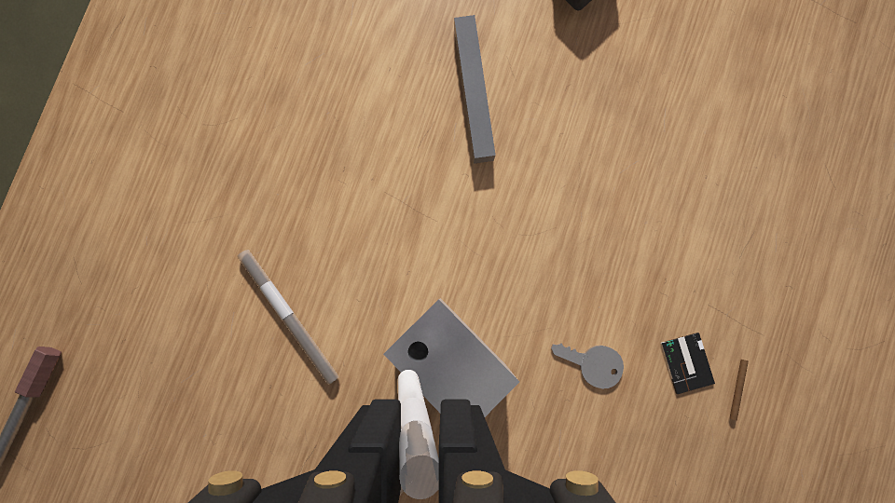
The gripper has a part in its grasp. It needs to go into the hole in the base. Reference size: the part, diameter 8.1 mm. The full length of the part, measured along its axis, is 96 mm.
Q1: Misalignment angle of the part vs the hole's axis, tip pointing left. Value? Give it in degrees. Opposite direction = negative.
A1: 6
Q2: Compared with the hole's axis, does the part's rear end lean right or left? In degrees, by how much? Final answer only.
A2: 6° right
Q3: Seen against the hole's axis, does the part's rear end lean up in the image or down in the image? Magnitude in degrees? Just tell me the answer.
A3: 1° down
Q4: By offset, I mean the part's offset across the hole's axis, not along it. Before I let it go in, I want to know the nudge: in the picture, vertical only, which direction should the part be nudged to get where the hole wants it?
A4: Up
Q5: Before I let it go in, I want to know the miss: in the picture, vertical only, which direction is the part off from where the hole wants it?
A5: Down
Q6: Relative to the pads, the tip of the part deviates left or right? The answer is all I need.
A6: Left
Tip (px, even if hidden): [408, 379]
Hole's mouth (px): [418, 351]
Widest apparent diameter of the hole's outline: 20 px
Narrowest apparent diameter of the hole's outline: 20 px
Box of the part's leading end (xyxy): [398, 370, 417, 389]
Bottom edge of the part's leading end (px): [408, 389]
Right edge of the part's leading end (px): [417, 379]
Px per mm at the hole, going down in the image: 2.0
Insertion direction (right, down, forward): [0.00, 0.08, 1.00]
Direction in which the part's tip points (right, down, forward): [-0.10, 0.07, 0.99]
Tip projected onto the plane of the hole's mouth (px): [417, 359]
